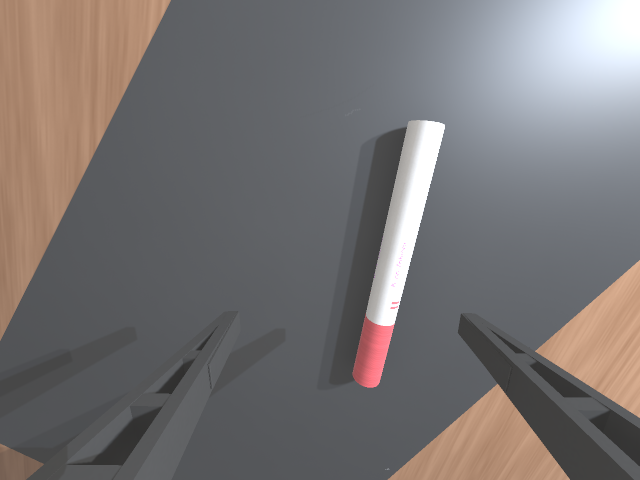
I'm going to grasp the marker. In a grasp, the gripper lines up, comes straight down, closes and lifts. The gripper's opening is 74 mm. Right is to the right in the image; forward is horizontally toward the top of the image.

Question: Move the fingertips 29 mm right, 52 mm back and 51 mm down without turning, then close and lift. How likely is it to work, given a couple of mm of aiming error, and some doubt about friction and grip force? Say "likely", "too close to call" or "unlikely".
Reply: too close to call

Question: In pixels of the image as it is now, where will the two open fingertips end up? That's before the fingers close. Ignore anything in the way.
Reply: (323, 351) and (453, 353)

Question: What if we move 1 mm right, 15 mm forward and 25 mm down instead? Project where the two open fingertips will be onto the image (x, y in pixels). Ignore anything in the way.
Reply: (257, 255) and (436, 257)

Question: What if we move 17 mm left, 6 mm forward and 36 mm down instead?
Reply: (224, 265) and (385, 266)

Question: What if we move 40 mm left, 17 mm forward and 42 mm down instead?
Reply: (177, 239) and (335, 240)

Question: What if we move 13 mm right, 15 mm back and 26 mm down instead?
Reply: (288, 317) and (454, 319)
